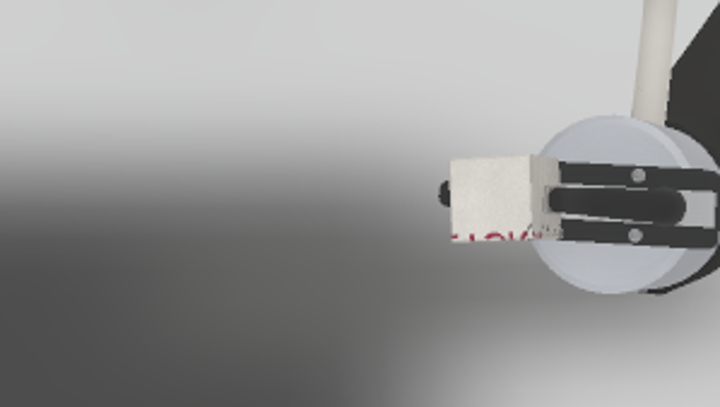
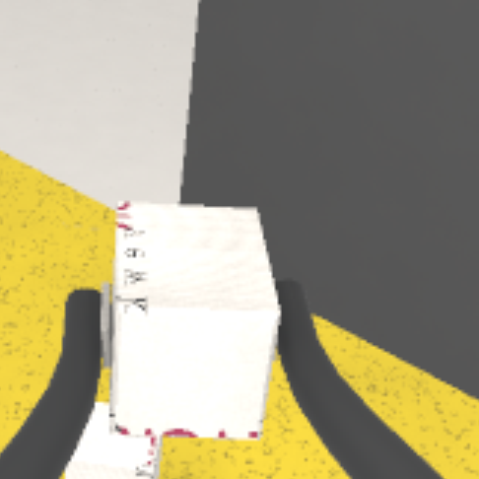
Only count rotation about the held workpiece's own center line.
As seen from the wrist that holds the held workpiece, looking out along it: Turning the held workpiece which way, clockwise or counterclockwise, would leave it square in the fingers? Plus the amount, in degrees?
6° counterclockwise

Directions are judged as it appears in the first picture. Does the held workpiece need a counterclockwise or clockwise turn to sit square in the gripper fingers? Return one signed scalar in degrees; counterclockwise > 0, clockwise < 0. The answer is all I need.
-6

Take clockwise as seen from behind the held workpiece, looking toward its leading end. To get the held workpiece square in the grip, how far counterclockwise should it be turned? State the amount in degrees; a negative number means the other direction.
6
